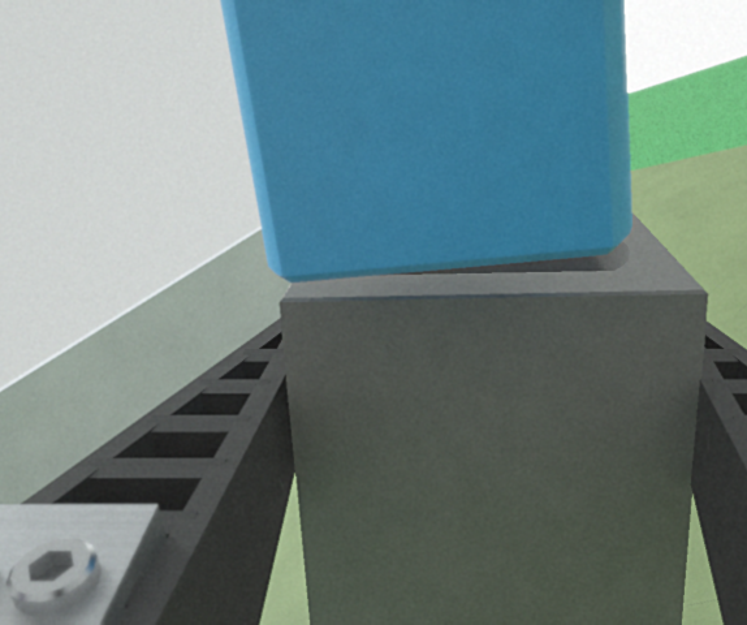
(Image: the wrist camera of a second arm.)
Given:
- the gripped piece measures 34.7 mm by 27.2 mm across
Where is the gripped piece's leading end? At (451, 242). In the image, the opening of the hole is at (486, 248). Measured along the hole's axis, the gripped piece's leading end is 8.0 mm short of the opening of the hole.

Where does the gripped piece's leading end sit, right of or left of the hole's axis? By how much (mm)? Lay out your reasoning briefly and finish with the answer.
Tip at (451, 242), hole at (486, 248)
Gap along the axis ≈ 8.0 mm
Pushed straight in, it lands at (453, 320)
Its miss has a component of 33.5 px left
Scale that way ≈ 8.64 px/mm
Offset = 33.5 / 8.64 = 3.9 mm
Answer: left, 3.9 mm
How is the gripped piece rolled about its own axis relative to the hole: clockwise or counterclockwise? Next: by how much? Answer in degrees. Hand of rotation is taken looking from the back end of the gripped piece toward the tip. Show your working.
Across its tip, its midline runs from (283, 258) to (619, 227)
Matched to the hole, that would run from (282, 258) to (619, 227)
So it's rolled about 1° clockwise
Answer: clockwise, 1°
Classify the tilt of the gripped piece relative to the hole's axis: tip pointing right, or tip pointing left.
right
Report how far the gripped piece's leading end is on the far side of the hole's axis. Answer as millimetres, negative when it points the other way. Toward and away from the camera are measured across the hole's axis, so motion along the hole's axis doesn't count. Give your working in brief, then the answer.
Tip at (451, 242), hole at (486, 248)
Gap along the axis ≈ 8.0 mm
Pushed straight in, it lands at (453, 320)
Its miss has a component of 69.6 px towards the camera
Scale that way ≈ 2.51 px/mm
Offset = 69.6 / 2.51 = 27.7 mm
Answer: -27.7
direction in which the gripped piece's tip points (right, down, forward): [0.09, 0.94, 0.33]
